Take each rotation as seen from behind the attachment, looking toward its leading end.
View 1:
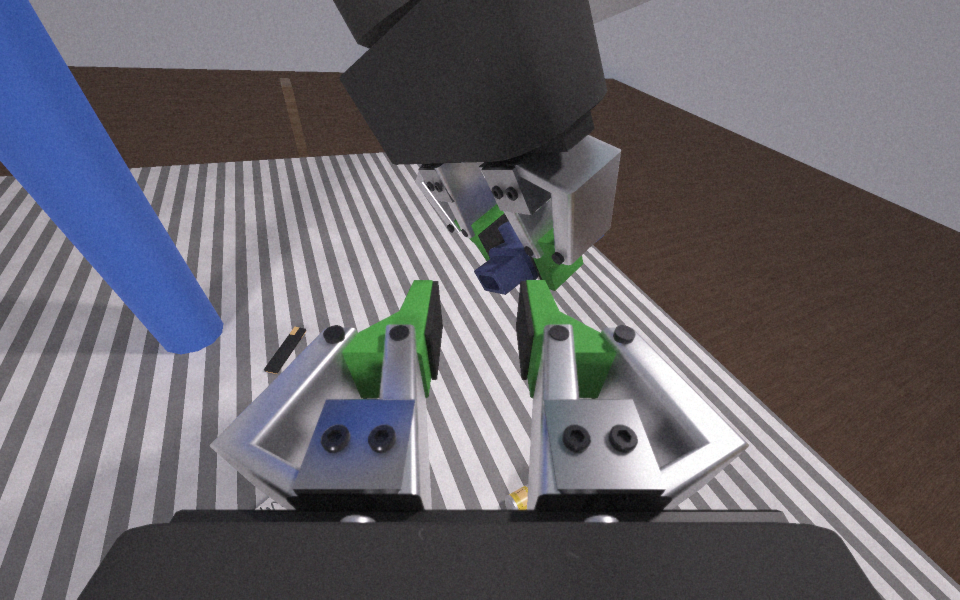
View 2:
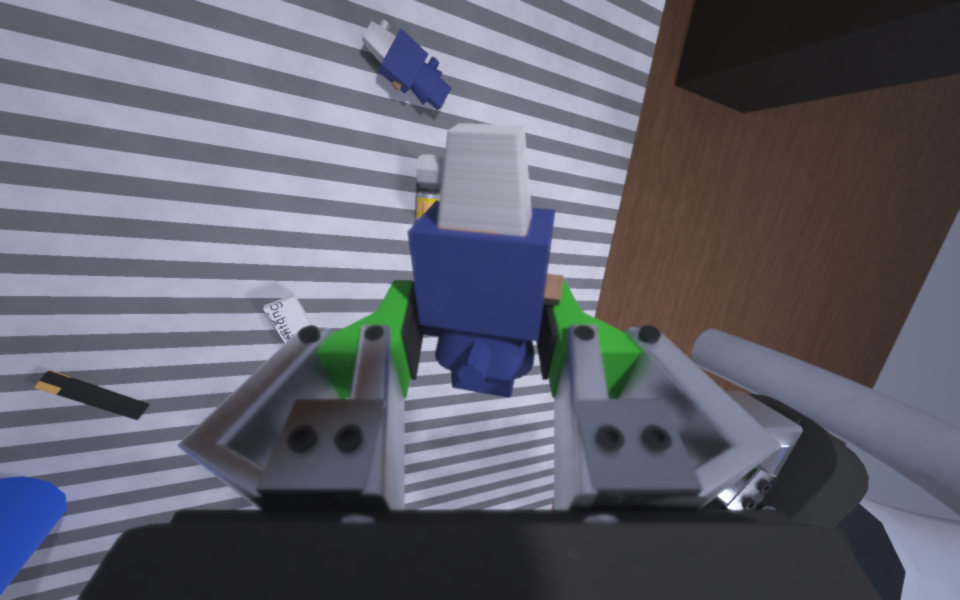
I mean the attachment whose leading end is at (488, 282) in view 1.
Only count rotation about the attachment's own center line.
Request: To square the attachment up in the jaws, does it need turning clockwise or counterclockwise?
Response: Counterclockwise

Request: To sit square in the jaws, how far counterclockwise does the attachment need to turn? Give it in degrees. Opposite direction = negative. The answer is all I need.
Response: 13
